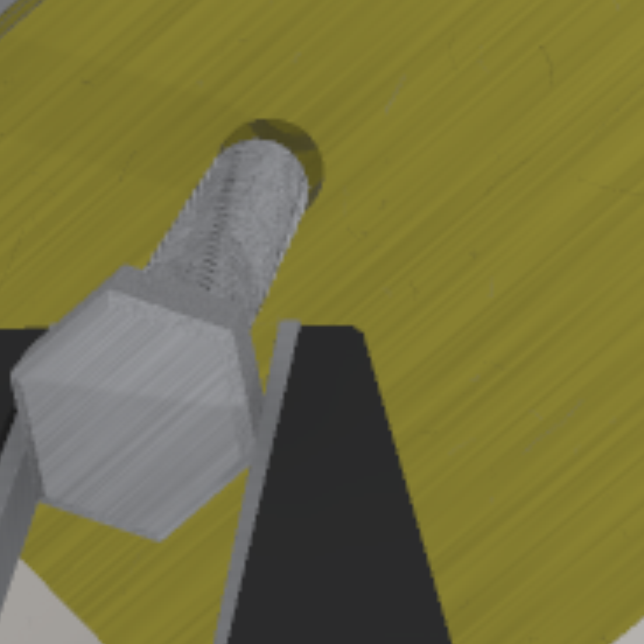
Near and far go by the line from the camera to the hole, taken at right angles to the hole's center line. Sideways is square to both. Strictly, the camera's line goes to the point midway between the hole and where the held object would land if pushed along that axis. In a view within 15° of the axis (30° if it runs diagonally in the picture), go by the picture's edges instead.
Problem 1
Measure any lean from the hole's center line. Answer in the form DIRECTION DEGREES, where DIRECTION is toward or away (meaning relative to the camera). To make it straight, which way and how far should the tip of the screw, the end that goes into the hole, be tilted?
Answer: toward 5
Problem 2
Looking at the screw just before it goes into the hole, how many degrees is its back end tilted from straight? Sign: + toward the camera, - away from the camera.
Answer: +5°
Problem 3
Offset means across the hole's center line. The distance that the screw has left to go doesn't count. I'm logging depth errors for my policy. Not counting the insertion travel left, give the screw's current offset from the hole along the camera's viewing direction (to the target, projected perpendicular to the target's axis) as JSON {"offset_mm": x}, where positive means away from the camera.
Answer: {"offset_mm": -0.8}
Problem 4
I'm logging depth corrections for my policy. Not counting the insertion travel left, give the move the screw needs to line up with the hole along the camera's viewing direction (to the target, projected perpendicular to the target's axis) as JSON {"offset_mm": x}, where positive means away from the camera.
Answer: {"offset_mm": 0.8}
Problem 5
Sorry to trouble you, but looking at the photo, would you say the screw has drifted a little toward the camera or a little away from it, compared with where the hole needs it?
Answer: toward
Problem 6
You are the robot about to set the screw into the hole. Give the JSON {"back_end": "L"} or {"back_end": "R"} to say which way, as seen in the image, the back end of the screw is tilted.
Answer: {"back_end": "L"}
